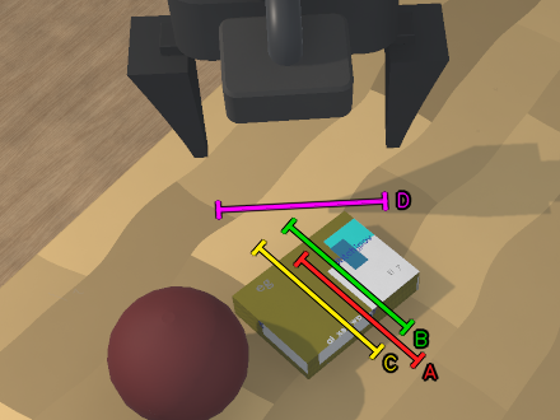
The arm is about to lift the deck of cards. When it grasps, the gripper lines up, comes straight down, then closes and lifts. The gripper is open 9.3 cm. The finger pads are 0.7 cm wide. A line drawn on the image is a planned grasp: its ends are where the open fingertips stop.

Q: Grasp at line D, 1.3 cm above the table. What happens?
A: The fingers miss it, and close on air.
